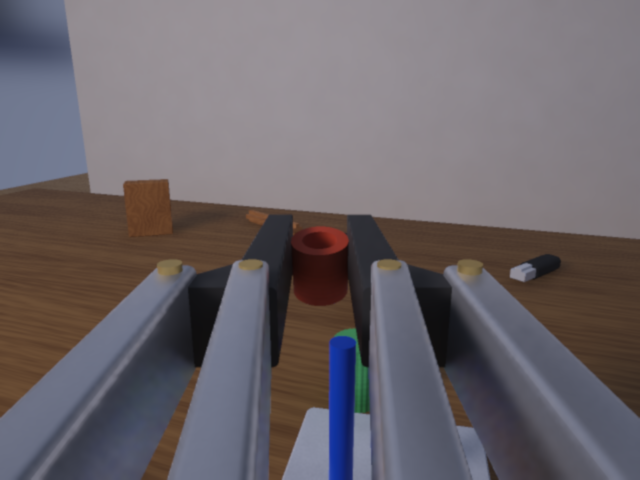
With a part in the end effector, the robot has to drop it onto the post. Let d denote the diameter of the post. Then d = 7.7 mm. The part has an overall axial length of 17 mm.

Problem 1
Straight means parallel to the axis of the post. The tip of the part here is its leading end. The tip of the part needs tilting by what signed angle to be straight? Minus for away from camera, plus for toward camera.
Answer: +13°
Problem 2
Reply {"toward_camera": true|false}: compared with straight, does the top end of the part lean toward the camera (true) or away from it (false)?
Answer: {"toward_camera": true}
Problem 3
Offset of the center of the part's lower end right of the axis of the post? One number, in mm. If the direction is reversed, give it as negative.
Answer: -6.5
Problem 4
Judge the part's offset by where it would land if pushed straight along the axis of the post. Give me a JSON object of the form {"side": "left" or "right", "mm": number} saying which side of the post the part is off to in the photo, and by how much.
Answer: {"side": "left", "mm": 6.5}
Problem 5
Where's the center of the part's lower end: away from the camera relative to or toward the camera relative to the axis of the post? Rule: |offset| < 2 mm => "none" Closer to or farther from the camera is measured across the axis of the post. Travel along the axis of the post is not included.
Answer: Away
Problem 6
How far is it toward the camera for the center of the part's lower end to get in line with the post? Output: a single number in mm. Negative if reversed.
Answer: 4.4
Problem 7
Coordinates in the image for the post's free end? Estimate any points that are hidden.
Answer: (342, 342)
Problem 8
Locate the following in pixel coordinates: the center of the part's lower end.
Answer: (320, 290)
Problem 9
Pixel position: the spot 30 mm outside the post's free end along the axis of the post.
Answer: (344, 242)
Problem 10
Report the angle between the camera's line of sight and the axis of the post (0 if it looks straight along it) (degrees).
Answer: 61 degrees
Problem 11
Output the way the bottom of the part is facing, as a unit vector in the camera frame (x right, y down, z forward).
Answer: [0.02, 0.87, 0.50]
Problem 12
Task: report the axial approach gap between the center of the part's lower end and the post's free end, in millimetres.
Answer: 14.2 mm
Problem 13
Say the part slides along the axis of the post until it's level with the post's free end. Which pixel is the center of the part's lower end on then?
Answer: (320, 334)
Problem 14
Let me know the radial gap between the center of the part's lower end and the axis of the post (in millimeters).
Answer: 7.9 mm
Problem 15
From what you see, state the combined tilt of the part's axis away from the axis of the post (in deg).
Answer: 13 degrees
